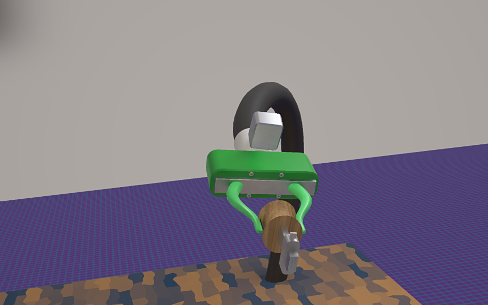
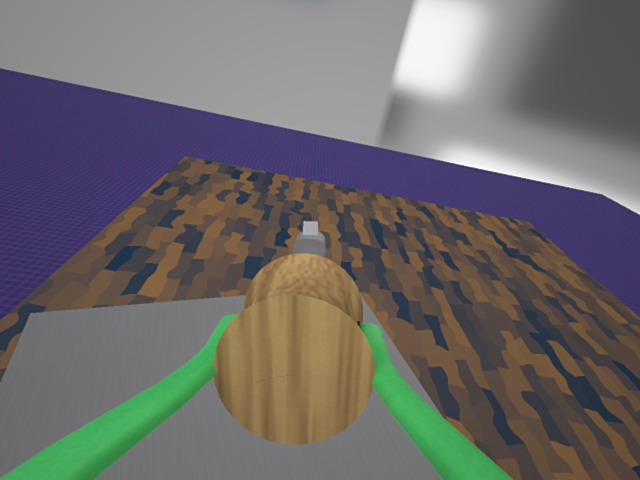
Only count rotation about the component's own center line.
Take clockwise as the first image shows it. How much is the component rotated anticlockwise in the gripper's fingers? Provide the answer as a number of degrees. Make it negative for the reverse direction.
-1.8

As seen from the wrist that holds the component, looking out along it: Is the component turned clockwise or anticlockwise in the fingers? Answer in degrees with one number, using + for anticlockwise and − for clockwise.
1.8
